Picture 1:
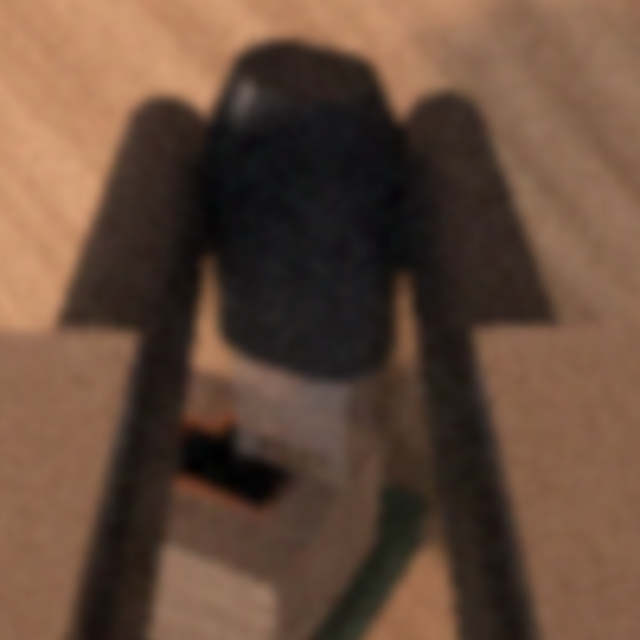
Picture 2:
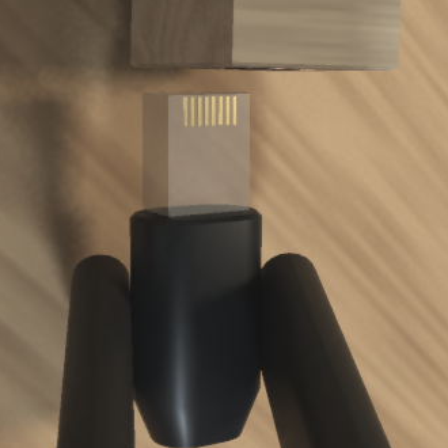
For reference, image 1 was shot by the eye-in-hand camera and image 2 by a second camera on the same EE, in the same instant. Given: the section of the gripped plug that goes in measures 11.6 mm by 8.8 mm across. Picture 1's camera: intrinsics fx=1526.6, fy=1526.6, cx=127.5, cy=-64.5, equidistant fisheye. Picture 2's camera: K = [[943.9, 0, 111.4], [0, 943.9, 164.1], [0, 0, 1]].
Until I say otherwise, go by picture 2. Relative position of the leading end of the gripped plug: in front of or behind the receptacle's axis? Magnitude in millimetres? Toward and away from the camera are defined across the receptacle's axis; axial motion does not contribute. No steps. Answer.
In front, 1.2 mm
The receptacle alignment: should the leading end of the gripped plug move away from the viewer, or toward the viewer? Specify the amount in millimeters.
Away, 1.2 mm
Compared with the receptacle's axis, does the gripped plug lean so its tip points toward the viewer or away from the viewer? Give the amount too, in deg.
Toward, 1°
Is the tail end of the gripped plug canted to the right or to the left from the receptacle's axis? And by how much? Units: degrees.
Right, 1°
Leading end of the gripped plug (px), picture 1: (305, 449)
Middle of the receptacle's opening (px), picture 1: (225, 465)
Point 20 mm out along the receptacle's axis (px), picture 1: (225, 318)
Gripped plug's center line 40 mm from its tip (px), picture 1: (304, 109)
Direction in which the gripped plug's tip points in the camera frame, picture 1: [0.07, 0.89, 0.45]
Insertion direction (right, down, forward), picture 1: [0.04, 0.89, 0.46]
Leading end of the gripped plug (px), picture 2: (195, 92)
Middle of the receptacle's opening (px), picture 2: (258, 68)
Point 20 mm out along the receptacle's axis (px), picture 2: (253, 228)
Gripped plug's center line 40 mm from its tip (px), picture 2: (196, 404)
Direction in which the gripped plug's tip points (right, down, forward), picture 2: [-0.01, -1.00, -0.10]
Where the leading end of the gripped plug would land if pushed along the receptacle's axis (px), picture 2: (196, 67)
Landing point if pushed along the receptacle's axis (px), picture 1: (304, 469)
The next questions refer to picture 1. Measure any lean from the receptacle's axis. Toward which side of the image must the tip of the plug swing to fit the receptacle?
Left
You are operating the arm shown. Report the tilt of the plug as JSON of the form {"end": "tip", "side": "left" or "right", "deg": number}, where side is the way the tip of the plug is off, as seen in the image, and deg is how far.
{"end": "tip", "side": "right", "deg": 2}
